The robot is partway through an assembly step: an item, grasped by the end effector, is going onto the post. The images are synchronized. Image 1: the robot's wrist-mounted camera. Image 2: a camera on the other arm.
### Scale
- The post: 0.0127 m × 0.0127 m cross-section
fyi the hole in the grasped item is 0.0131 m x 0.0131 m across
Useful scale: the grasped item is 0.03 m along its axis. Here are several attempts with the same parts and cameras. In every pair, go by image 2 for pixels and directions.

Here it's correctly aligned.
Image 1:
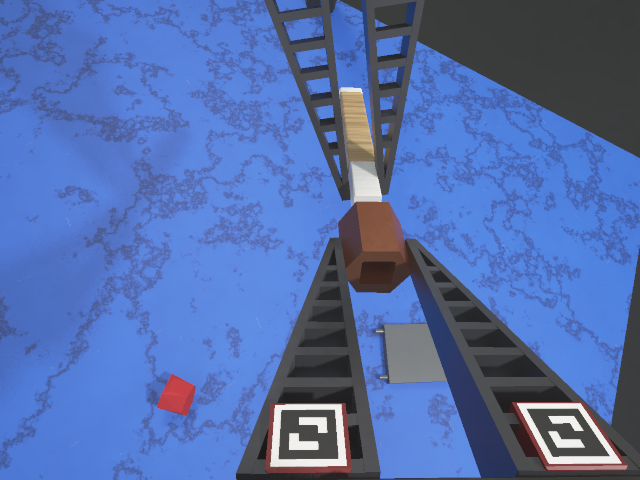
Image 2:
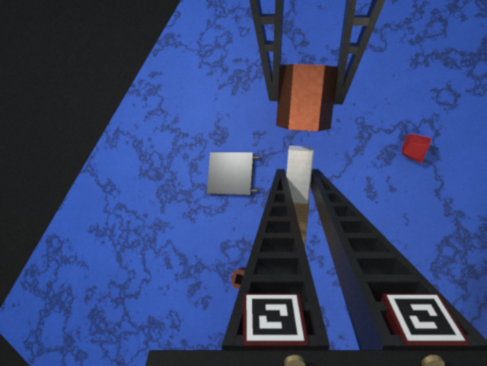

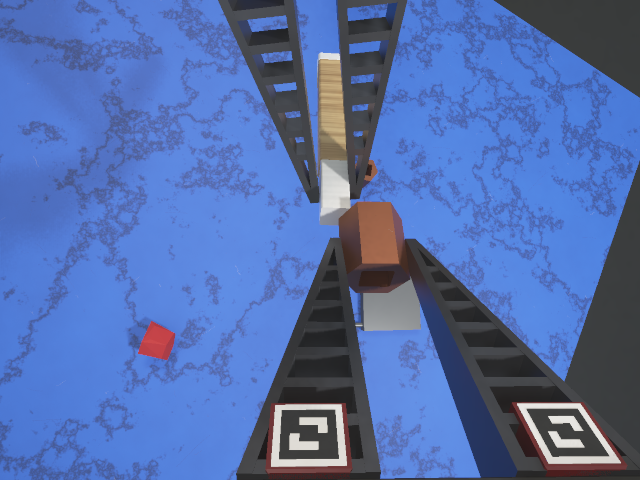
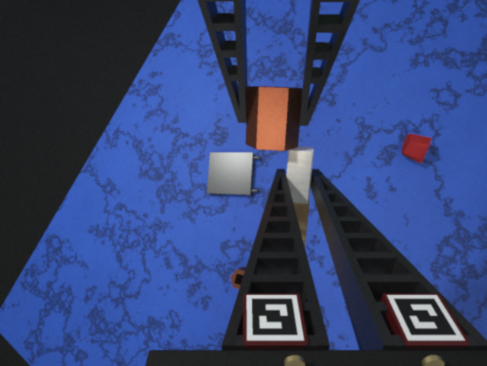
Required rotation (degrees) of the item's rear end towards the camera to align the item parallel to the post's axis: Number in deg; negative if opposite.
0
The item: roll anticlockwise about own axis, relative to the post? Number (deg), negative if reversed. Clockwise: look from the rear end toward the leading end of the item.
2
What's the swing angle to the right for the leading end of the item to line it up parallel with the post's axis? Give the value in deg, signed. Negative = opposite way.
0
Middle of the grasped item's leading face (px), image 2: [271, 146]
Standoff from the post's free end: 0.3 mm

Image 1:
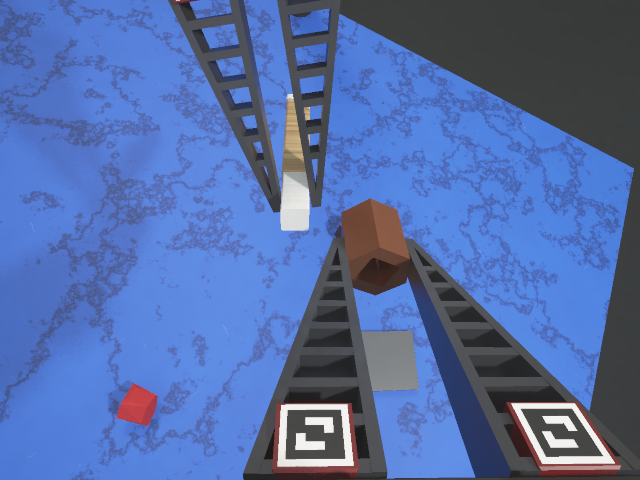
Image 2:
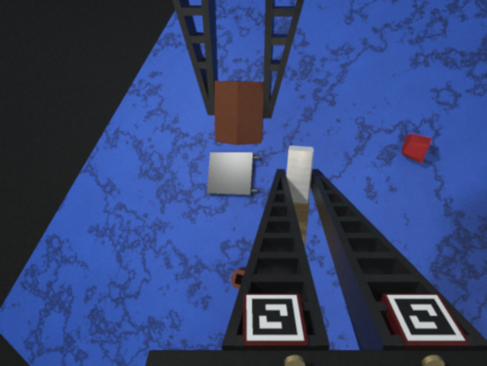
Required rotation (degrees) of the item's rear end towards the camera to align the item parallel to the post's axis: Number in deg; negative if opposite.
0
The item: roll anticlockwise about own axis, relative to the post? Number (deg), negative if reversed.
-26
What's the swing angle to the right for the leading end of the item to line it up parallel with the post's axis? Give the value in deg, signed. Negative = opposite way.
-1
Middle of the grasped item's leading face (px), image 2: [239, 140]
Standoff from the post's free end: 2.3 mm

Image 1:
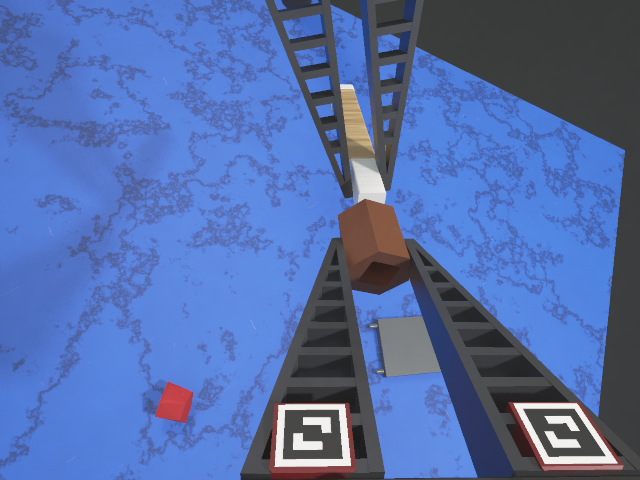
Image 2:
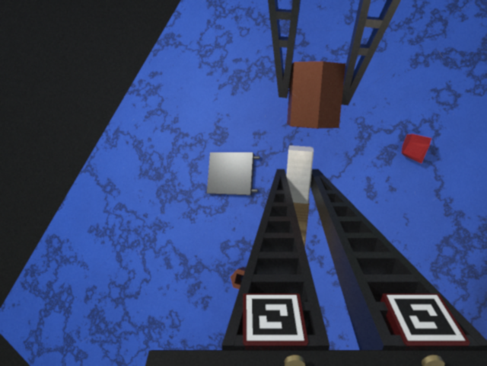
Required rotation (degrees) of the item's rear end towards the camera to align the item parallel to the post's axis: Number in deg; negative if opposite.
3
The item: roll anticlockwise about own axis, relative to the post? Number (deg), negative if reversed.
-21
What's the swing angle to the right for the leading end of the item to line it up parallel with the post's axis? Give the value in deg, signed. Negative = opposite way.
-1
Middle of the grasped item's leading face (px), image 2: [311, 126]
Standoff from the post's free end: 11.9 mm

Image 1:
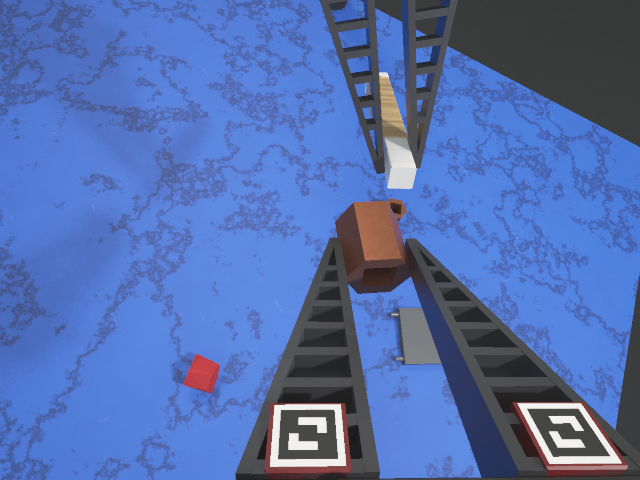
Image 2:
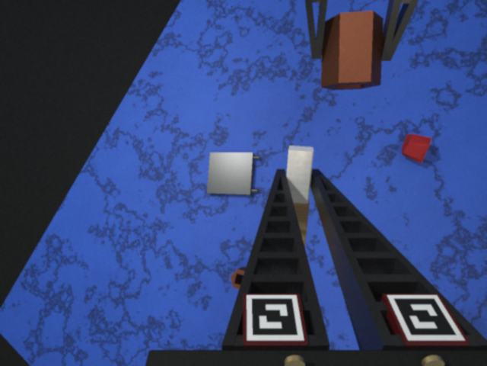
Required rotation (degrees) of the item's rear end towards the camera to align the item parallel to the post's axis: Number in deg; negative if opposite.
8
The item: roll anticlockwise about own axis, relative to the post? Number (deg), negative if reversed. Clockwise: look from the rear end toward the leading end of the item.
0
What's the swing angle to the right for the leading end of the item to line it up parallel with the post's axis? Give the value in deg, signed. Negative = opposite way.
-5
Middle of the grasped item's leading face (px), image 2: [350, 86]
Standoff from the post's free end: 32.1 mm
